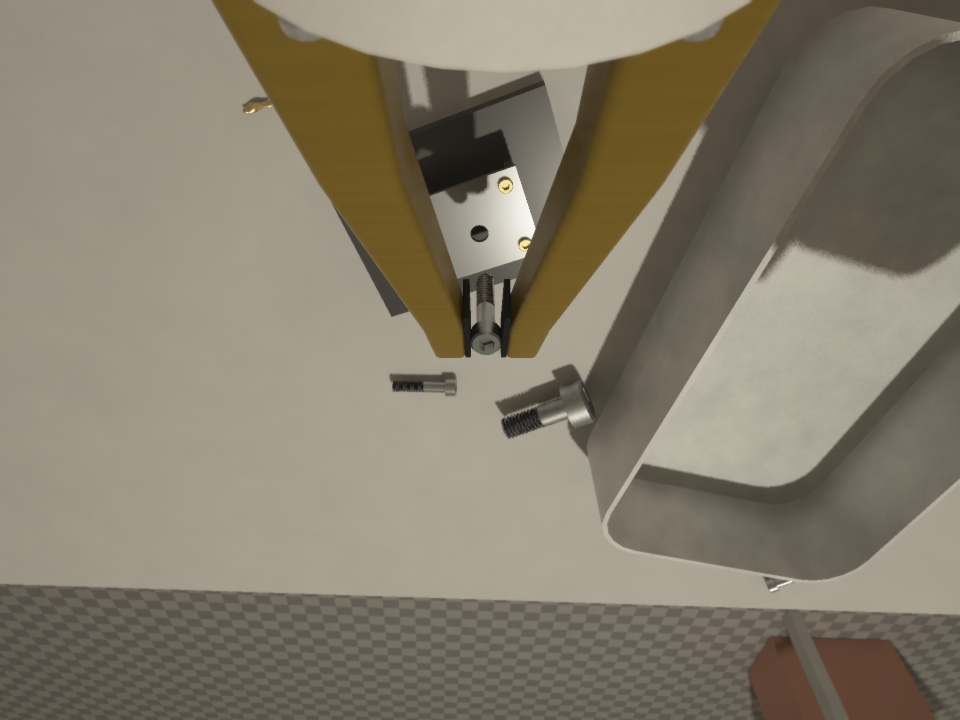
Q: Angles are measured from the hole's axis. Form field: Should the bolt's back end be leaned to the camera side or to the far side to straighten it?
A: The back end should be leaned 6° to the camera side.

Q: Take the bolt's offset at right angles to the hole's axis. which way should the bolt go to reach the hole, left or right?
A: left
